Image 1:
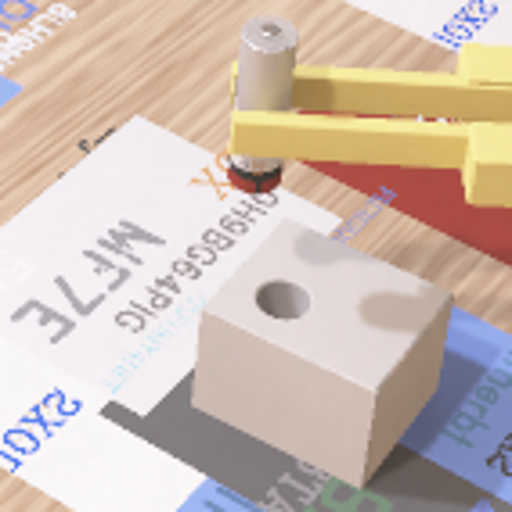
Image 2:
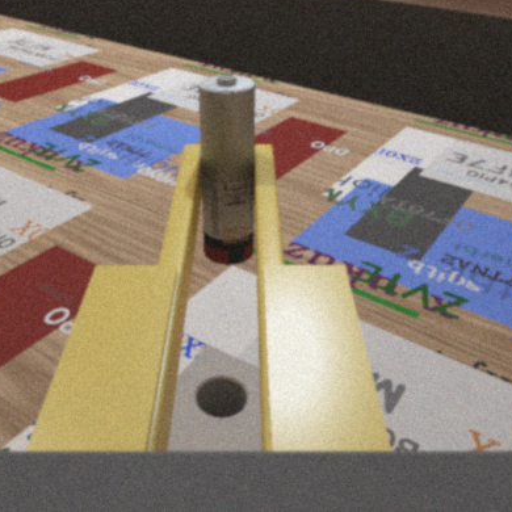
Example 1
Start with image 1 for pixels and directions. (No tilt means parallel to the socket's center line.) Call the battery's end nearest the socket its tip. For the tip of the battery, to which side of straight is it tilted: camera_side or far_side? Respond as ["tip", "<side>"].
["tip", "far_side"]
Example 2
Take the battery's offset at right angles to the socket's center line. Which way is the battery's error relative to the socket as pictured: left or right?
Left
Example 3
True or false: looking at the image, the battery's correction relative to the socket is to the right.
True
